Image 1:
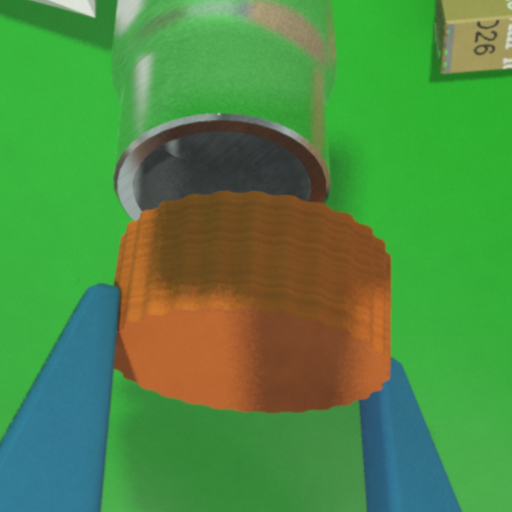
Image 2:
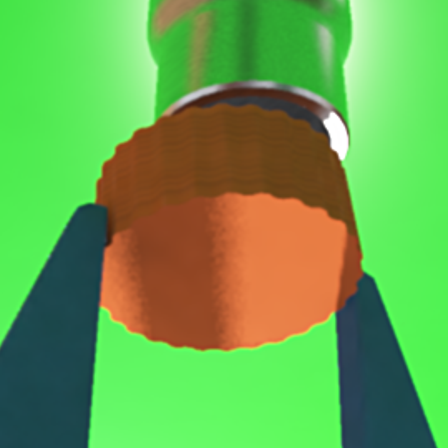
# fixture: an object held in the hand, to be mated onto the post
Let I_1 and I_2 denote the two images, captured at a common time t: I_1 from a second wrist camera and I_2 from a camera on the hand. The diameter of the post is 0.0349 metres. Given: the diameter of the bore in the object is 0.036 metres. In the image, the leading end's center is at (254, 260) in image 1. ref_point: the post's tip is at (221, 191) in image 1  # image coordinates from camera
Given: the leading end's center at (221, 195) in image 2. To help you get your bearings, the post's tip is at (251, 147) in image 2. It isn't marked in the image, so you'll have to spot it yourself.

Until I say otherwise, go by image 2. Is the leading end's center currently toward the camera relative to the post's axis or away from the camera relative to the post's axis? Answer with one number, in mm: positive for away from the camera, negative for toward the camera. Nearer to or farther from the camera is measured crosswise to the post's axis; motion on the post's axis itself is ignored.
-2.7
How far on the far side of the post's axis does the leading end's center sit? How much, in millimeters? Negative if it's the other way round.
-2.7
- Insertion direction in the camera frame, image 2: [0.03, -0.82, 0.58]
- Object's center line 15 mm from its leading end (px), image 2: (227, 268)
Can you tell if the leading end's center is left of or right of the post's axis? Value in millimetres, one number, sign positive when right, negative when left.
-5.1
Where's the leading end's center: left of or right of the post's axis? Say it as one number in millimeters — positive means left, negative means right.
5.1
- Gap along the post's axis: 11.7 mm
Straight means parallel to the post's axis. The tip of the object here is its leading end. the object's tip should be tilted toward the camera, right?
yes
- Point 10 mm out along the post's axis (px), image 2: (252, 195)
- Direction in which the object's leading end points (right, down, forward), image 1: [0.10, -0.88, 0.47]
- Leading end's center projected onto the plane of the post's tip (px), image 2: (222, 138)
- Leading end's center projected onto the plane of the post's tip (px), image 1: (253, 201)
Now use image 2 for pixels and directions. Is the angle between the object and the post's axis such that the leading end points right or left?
Left
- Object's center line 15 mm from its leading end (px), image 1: (246, 350)
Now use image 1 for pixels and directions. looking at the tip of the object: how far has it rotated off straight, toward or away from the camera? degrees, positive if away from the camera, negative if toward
-8°
